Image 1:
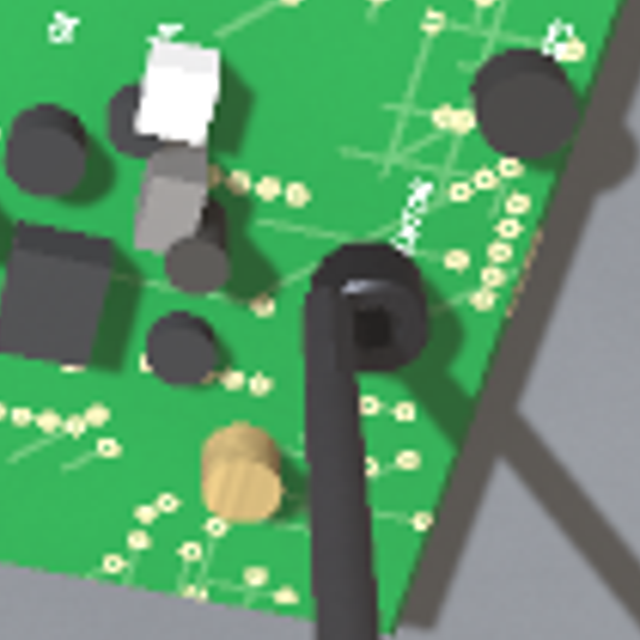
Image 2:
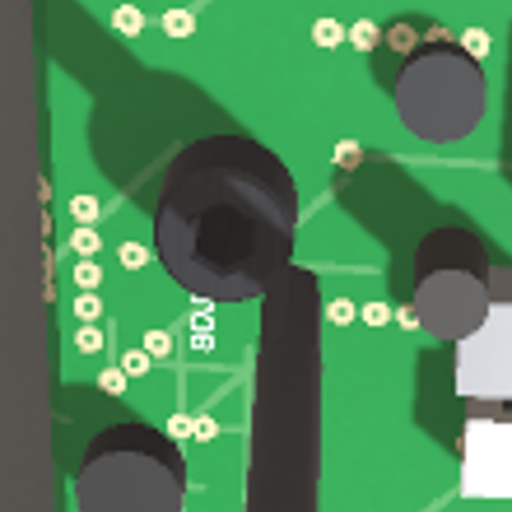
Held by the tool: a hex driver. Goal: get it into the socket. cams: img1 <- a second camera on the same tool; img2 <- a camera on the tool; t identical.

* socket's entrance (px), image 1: [373, 331]

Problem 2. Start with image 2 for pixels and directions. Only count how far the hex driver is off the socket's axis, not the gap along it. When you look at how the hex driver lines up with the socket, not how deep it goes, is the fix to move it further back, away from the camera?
No

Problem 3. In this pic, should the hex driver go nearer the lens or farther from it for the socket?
Nearer
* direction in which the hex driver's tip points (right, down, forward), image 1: [0.06, -0.41, 0.91]
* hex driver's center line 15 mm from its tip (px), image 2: [287, 406]
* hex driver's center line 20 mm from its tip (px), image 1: [338, 495]
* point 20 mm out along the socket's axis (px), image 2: [196, 395]
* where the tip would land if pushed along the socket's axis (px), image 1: [324, 294]
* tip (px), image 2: [292, 289]
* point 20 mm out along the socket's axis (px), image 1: [401, 524]
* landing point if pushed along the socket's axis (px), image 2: [293, 280]
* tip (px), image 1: [325, 305]
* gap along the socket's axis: 1 mm
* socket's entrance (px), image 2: [223, 239]

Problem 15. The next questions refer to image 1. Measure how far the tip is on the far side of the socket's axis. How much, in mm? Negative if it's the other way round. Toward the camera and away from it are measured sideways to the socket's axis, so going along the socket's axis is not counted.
-4

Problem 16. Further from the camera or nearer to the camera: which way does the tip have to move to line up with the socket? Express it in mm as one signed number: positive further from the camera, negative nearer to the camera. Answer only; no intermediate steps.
4
